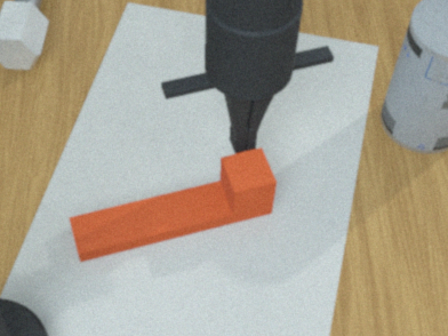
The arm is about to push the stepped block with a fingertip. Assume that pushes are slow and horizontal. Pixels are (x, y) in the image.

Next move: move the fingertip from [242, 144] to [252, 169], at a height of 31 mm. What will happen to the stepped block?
It slides, and turns clockwise by about 10° (seen from above).
